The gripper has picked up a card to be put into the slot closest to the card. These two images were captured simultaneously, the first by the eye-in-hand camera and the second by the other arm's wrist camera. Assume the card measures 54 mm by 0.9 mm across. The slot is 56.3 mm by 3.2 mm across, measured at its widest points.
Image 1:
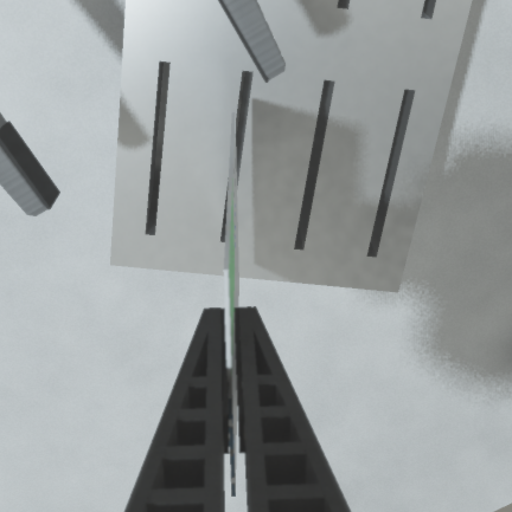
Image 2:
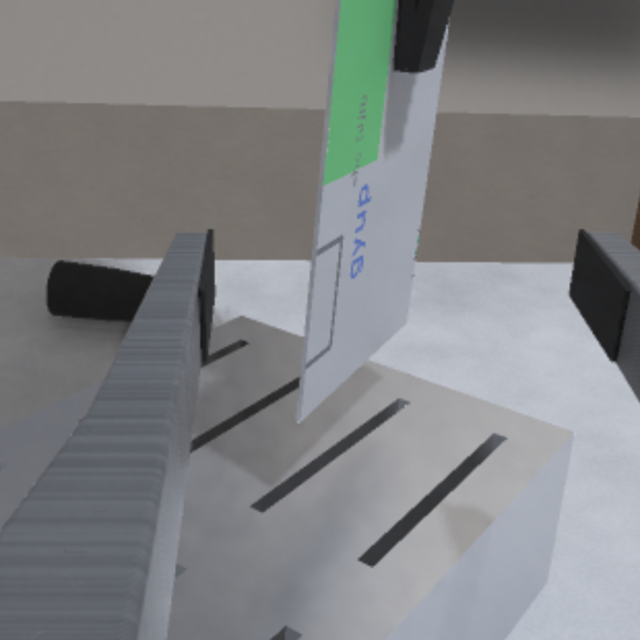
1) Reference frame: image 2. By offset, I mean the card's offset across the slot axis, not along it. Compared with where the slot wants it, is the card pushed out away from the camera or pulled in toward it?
Pushed out
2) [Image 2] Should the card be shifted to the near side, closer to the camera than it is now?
Yes
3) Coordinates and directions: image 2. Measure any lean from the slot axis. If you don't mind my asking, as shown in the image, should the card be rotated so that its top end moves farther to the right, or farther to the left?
Its top end should move 2° farther to the left.
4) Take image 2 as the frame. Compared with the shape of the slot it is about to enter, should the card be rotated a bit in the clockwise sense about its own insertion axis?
Yes
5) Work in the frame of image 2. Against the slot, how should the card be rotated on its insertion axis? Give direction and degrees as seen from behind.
Clockwise 8°
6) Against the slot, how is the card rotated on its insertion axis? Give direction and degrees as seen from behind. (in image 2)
Anticlockwise 8°
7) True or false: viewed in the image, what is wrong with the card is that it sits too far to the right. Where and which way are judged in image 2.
True
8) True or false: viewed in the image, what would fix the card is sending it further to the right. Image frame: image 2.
False
